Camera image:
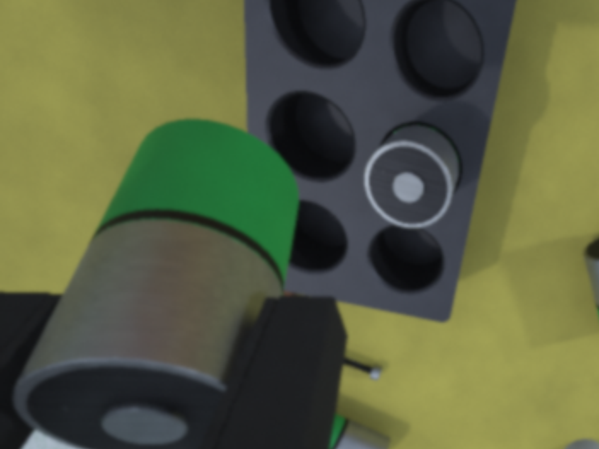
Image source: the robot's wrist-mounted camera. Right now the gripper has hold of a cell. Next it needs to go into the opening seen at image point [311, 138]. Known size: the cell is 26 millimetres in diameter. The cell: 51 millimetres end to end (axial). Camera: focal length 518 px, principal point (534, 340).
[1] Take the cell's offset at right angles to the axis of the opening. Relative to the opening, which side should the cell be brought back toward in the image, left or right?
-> Left

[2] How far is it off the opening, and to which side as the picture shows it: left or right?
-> 11.7 mm to the right

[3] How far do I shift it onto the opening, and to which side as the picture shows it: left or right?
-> 11.7 mm to the left

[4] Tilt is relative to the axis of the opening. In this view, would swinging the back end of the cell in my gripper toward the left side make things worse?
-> No

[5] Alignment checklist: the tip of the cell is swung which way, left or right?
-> left

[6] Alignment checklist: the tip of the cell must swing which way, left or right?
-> right

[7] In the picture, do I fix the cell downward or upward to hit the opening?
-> Fix it downward in the picture.

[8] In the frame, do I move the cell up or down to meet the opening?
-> down

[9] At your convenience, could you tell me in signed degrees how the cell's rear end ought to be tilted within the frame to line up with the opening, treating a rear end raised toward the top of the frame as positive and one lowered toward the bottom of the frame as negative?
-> +20°
